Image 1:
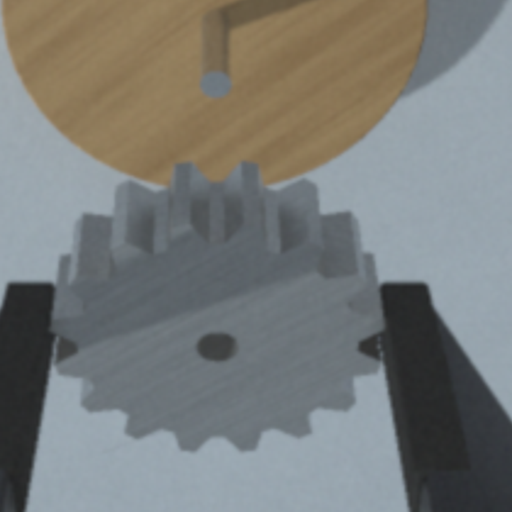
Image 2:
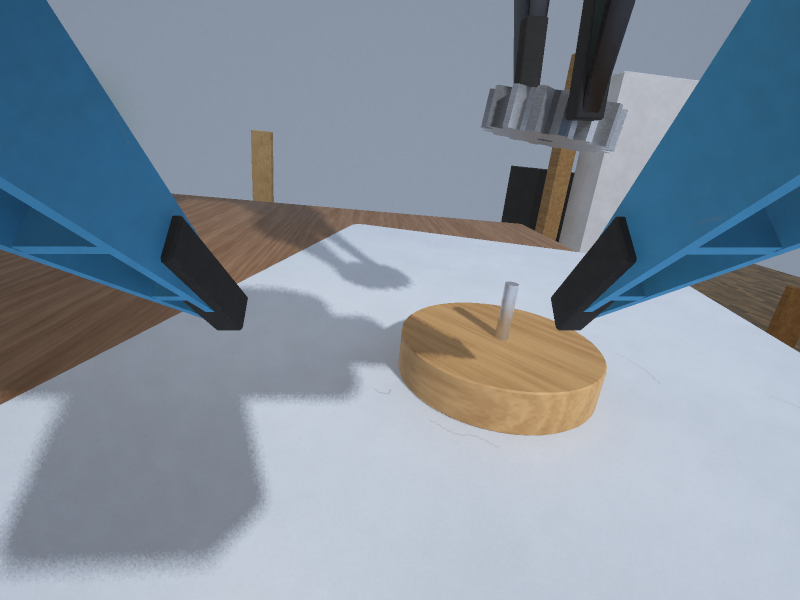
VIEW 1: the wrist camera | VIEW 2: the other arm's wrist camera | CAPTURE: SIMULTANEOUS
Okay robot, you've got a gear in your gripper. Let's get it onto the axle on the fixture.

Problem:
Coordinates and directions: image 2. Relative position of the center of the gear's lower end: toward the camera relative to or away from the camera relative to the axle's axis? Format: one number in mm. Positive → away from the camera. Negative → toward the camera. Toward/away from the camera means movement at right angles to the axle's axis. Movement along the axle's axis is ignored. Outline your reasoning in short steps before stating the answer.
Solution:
Image 2: leading end at (544, 140), axle at (512, 283)
Image 1: leading end at (216, 282), axle at (215, 84)
Let g be the gap along the axis, d the offset away from image 2's camera, and s the offset to the right in image 2
s ≈ 1.2 mm
In image 2 it looks 48.9 mm out along the axis: 0.96 g + 0.27 d = 48.9
In image 1 it looks 0.1 mm across the axis (right is positive): 0.93 d - 0.37 s = 0.1
Solving: g = 50.8 mm, d = 0.6 mm
Answer: +0.6
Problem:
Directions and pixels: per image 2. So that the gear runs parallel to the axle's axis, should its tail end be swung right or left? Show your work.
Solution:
Leading end at (544, 140)
10 mm back along its center line: (554, 107)
If it were straight, that would be at (551, 107)
The difference has a component of 2.8 px right
At about 3.2 px/mm, that's 2.8 / 3.2 = 0.9 mm
Its tail end leans asin(0.9 / 10) = 5° that way, so its leading end points left
Answer: left
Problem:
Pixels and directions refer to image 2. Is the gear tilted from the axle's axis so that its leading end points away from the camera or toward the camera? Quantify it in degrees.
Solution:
2° toward
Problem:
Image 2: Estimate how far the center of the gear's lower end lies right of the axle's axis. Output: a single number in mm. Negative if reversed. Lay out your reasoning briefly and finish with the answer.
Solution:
Leading end at (544, 140), axle at (512, 283)
Gap along the axis ≈ 50.6 mm
Pushed straight on, it lands at (515, 283)
Its miss has a component of 3.4 px right
Scale that way ≈ 2.74 px/mm
Offset = 3.4 / 2.74 = 1.2 mm
Answer: +1.2
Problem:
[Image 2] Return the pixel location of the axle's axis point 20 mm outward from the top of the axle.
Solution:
(522, 231)
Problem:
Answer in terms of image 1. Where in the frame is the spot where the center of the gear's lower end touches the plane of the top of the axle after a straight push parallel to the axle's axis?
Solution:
(216, 91)
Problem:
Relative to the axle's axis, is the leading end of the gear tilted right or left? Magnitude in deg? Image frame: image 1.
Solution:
0°
